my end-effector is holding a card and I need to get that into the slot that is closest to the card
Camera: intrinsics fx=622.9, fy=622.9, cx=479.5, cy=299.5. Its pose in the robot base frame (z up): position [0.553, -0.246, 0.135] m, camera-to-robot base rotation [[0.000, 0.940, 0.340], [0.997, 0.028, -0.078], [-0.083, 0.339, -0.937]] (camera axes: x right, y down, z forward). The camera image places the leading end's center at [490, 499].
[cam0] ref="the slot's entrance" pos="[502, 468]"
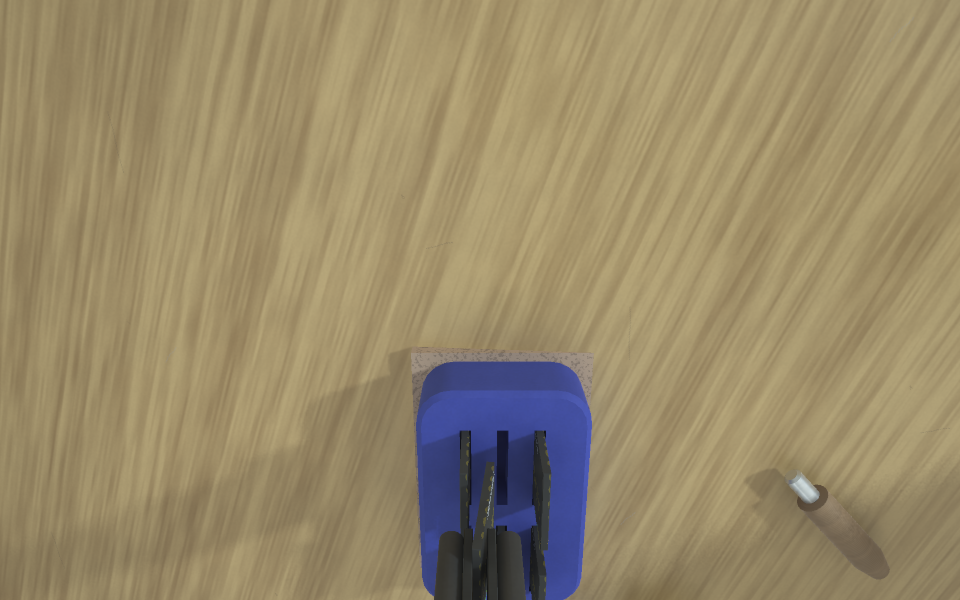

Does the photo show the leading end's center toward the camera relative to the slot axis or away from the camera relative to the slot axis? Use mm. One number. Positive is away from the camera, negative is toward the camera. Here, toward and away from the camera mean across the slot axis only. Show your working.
Leading end at [490, 499], slot at [502, 468]
Gap along the axis ≈ 11.3 mm
Pushed straight in, it lands at [489, 473]
Its miss has a component of 4.7 px away from the camera
Scale that way ≈ 2.97 px/mm
Offset = 4.7 / 2.97 = 1.6 mm
=> 1.6
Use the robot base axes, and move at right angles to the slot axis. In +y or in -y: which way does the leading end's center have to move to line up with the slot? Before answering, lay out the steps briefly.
Move right ≈ 3.6 mm, along [-0.04, 1.00, -0.08]
Move away from the camera ≈ -1.6 mm, along [1.00, 0.04, 0.00]
y: 3.6 × 1.0 + -1.6 × 0.04 = 3.5 mm
=> +y
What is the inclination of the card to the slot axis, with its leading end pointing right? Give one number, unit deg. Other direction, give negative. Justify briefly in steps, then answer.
Leading end at [490, 499]
30 mm back along its center line: [477, 585]
If it were straight, that would be at [492, 585]
The difference has a component of 14.8 px left
At about 4.47 px/mm, that's 14.8 / 4.47 = 3.3 mm
Its rear end leans asin(3.3 / 30) = 6° that way, so its leading end points right
=> 6
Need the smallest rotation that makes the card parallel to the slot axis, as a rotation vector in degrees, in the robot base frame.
[-6, -1, 0]
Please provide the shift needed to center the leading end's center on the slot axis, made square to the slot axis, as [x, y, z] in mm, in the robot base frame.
[-1.7, 3.5, -0.3]
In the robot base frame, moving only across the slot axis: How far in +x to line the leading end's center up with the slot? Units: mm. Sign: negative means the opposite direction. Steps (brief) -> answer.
Move right ≈ 3.6 mm, along [-0.04, 1.00, -0.08]
Move away from the camera ≈ -1.6 mm, along [1.00, 0.04, 0.00]
x: 3.6 × -0.04 + -1.6 × 1.0 = -1.7 mm
=> -1.7
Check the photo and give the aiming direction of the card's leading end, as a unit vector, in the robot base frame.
[-0.01, 0.03, -1.00]
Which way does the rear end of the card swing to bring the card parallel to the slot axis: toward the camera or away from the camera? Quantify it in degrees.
0 degrees
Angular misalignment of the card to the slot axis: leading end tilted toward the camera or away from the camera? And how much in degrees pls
0 degrees
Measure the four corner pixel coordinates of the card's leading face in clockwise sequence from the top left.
[486, 461], [494, 461], [493, 535], [486, 534]
